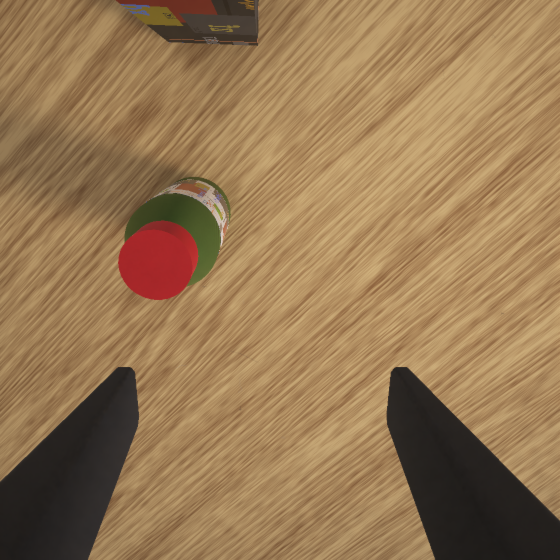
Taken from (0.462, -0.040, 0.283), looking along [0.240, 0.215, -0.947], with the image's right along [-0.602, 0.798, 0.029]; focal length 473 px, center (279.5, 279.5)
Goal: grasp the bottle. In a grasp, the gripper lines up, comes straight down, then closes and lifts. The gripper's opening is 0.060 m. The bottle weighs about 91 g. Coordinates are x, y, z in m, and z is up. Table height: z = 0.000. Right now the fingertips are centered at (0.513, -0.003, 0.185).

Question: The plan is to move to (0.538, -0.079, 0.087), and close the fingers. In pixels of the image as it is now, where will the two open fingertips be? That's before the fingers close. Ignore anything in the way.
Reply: (7, 213) and (154, 215)

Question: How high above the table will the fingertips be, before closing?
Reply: 0.087 m

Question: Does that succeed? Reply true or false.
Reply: false

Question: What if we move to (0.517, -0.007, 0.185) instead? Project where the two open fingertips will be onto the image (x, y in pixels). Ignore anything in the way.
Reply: (113, 397) and (364, 396)

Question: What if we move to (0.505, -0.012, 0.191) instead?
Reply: (114, 363) and (387, 364)

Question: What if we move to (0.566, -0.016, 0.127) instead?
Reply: (71, 390) and (232, 390)

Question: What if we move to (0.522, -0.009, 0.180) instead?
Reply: (102, 398) and (341, 398)

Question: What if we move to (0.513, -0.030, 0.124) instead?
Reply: (114, 257) and (287, 258)

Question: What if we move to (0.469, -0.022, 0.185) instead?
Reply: (168, 196) and (456, 200)

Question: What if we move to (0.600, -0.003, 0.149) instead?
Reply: (32, 513) and (203, 511)
